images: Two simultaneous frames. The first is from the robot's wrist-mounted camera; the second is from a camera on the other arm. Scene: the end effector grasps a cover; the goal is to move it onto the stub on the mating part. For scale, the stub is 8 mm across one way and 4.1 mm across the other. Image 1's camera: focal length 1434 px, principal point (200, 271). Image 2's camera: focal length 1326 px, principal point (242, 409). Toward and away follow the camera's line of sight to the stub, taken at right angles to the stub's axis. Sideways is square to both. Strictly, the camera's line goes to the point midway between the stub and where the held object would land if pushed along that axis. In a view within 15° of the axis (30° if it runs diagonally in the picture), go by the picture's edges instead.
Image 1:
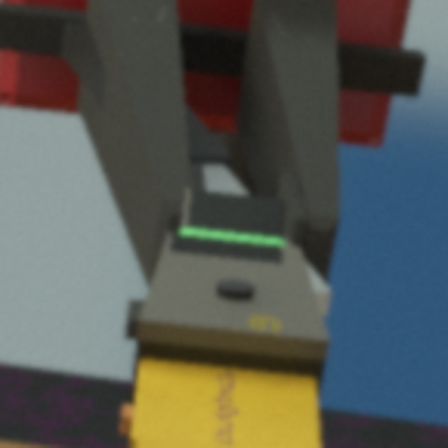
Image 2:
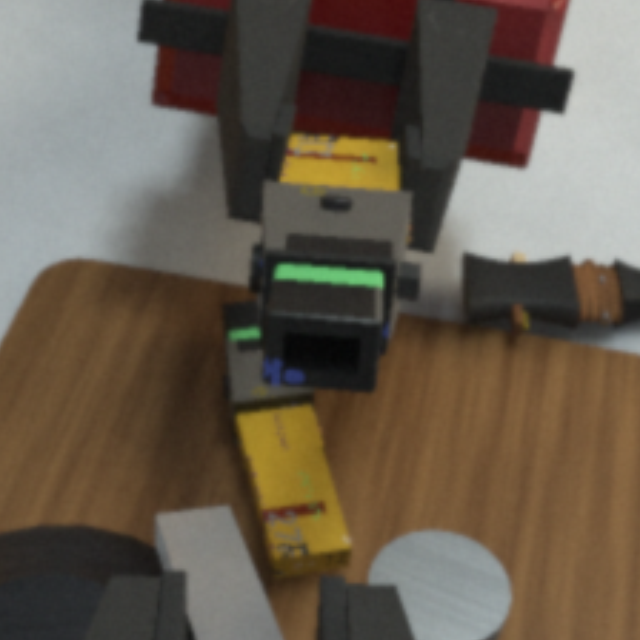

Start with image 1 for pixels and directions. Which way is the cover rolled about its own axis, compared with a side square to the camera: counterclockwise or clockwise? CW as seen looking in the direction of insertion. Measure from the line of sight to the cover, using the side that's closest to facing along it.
clockwise
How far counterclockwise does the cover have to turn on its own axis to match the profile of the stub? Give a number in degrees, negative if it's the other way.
-2
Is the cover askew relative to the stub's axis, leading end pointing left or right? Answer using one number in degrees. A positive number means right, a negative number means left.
+18
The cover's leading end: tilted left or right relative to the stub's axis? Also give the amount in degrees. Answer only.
18° right
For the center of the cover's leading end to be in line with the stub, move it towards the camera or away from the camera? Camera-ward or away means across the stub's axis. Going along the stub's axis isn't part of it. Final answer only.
away
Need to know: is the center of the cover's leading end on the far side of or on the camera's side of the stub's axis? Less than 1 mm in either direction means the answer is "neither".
camera's side
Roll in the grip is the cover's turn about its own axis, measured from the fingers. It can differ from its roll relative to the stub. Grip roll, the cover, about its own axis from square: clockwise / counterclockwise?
clockwise
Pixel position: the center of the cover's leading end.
(229, 223)
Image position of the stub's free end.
(302, 304)
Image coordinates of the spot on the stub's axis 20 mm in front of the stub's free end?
(361, 377)
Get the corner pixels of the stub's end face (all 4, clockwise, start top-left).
(278, 292), (331, 291), (326, 317), (273, 318)
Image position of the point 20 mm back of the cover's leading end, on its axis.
(227, 306)
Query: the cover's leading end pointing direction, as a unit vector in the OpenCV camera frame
[0.03, -0.50, 0.86]
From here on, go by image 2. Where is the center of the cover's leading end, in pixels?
(321, 353)
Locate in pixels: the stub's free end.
(192, 525)
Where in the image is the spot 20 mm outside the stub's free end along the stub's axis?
(158, 429)
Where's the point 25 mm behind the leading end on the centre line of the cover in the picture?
(329, 275)
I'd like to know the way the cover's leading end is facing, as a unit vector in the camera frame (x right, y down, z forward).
[-0.10, 0.43, -0.90]
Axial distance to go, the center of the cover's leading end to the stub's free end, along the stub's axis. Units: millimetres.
7 mm
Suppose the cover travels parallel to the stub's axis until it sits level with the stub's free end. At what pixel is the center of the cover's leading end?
(340, 384)
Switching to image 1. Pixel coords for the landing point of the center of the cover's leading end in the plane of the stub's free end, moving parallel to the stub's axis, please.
(212, 201)
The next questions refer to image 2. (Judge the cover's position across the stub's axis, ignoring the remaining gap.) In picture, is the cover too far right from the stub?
Yes
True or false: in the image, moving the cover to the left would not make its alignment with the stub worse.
True
